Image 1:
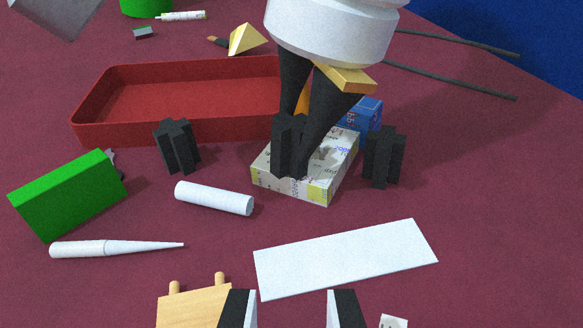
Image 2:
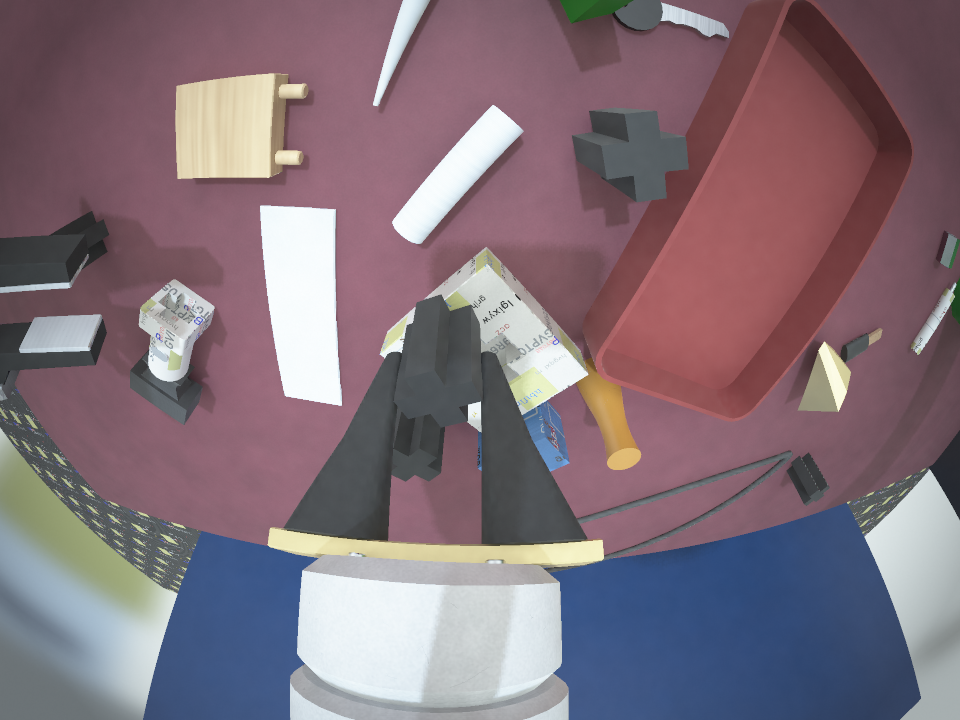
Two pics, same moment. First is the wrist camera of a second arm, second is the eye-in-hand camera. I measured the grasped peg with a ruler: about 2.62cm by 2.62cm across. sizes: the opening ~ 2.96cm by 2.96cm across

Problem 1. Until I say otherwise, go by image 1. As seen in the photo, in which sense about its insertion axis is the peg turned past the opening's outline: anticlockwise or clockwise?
clockwise

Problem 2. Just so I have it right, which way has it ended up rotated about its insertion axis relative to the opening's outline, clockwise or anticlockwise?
Clockwise

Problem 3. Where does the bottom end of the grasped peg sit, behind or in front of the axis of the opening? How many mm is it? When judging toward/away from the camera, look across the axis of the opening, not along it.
In front, 22 mm

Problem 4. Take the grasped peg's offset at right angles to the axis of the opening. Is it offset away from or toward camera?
Toward

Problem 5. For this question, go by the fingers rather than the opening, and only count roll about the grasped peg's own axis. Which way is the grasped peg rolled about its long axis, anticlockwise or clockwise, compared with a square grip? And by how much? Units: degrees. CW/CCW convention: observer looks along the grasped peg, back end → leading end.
Anticlockwise, 20°

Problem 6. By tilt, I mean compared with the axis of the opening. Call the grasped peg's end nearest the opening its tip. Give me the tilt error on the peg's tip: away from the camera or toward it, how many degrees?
Toward the camera, 4°

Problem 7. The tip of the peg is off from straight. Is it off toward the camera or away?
toward

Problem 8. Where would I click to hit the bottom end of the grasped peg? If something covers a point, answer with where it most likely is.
[288, 168]

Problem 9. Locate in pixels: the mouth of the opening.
[307, 149]

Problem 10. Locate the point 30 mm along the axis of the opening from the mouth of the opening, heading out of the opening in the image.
[306, 115]

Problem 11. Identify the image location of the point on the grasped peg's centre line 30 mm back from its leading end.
[291, 131]

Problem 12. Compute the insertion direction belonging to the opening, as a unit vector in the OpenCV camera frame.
[0.05, 0.74, 0.67]

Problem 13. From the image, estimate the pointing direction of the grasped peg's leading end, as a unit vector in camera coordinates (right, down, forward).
[-0.05, 0.79, 0.61]

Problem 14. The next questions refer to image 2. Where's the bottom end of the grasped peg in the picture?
[443, 324]

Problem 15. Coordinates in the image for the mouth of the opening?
[484, 365]

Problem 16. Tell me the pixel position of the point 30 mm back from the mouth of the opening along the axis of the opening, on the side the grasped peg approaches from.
[484, 417]

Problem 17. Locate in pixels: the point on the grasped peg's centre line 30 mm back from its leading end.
[439, 383]

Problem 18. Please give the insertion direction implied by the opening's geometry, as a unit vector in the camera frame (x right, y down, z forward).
[0.00, -0.61, 0.80]

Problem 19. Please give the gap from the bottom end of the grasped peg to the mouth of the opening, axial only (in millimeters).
2 mm

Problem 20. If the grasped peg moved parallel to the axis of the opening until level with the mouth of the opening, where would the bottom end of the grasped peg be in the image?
[443, 321]

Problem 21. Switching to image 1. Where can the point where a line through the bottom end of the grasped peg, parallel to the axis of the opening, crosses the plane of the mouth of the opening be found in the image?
[289, 170]

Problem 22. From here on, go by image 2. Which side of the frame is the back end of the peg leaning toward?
Right

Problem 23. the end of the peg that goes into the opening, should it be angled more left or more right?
right
